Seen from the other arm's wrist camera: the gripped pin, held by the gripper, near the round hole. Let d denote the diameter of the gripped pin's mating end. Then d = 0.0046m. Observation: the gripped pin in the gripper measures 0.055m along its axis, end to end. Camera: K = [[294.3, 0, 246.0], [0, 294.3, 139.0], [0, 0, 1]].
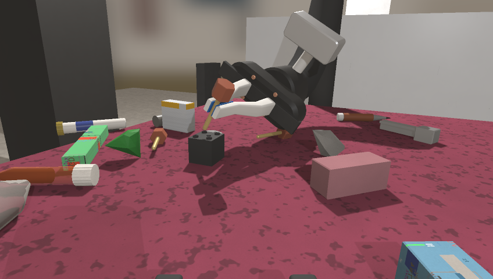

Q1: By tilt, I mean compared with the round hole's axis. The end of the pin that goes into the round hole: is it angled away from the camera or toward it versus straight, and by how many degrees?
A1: Away from the camera, 22°
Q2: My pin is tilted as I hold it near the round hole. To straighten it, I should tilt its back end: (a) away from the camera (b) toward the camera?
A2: a
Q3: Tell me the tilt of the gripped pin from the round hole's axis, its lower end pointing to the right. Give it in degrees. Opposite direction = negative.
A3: -22
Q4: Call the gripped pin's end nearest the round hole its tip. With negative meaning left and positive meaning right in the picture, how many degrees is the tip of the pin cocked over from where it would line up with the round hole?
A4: -22°
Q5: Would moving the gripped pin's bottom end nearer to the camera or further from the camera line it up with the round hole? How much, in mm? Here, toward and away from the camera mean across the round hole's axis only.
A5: Unclear from this view: probably between 2 mm nearer and 13 mm further. I'd look again from closer, or from another side.
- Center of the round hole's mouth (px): (208, 135)
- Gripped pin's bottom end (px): (204, 129)
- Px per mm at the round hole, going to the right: 1.0
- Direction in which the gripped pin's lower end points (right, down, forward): [-0.44, 0.72, 0.53]
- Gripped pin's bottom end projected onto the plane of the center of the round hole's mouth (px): (204, 137)
